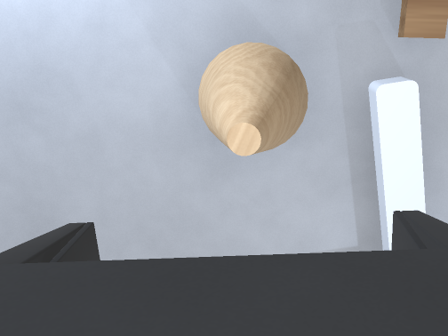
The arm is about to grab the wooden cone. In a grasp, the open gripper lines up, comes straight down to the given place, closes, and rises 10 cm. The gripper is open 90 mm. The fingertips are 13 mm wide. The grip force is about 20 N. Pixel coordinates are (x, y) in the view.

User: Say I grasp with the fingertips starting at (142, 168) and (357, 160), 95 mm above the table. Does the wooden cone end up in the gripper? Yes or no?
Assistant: No
